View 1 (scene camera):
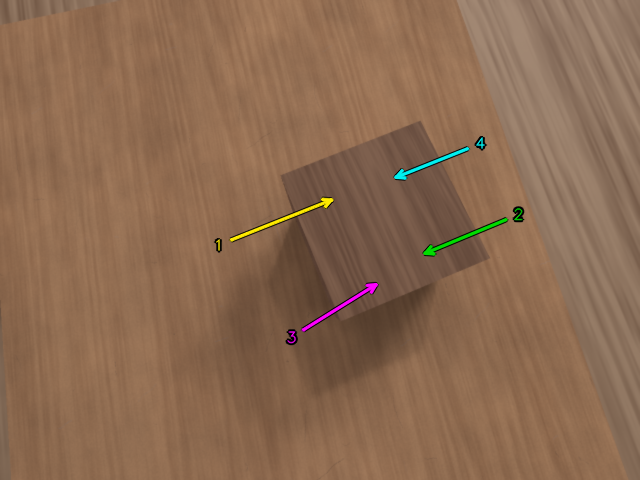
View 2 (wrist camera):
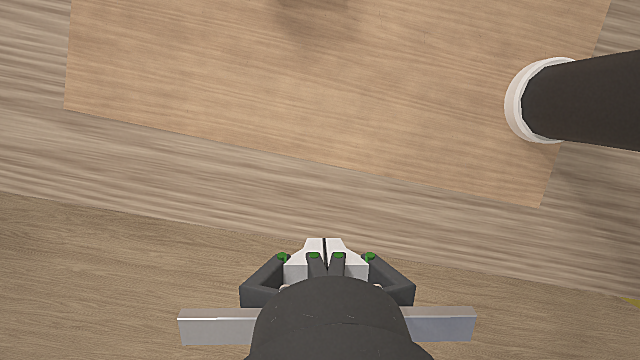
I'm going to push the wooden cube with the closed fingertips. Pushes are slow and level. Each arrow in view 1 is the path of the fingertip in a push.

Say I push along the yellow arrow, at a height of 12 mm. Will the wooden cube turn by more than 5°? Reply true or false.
true
